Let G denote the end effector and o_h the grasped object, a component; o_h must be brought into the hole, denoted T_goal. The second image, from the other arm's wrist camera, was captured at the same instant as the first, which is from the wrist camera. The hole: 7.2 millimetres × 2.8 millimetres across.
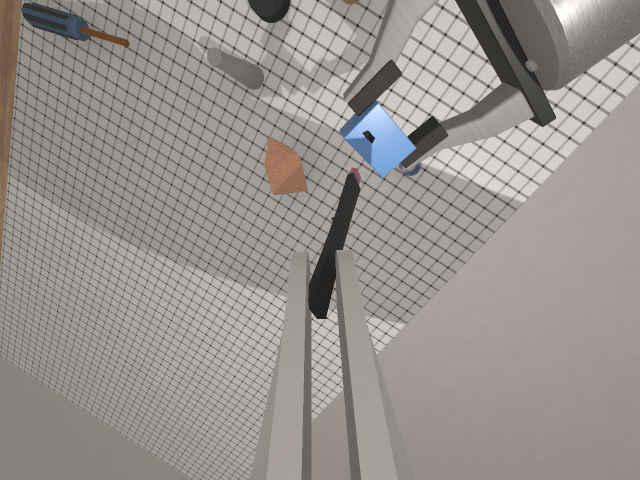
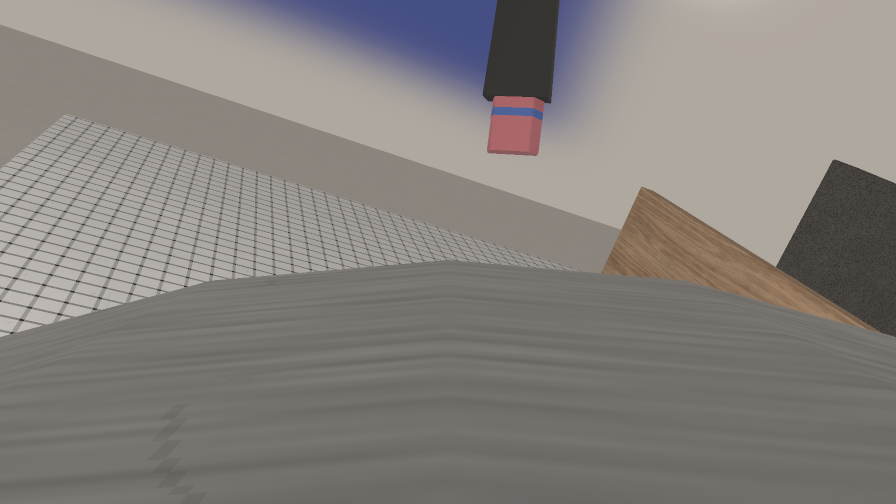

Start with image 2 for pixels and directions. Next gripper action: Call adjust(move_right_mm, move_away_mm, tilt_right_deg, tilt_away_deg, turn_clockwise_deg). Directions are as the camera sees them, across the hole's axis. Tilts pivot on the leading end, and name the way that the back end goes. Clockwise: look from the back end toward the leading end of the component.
adjust(0.1, -12.9, -5, -20, -20)
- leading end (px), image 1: [356, 173]
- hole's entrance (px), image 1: [369, 136]
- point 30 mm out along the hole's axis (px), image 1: [386, 157]
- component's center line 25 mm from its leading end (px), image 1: [345, 209]
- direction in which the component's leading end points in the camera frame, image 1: [0.27, -0.67, 0.69]
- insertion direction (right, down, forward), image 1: [-0.05, -0.57, 0.82]
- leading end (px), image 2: [510, 152]
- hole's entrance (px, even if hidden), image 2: [506, 375]
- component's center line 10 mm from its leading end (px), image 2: [519, 72]
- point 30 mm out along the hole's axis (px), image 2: [512, 107]
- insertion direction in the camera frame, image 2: [0.00, 0.96, 0.27]
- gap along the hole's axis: 23.5 mm
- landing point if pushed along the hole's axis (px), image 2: [506, 333]
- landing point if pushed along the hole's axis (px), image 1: [347, 155]
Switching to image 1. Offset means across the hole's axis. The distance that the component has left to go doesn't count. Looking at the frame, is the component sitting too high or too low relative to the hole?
Too low
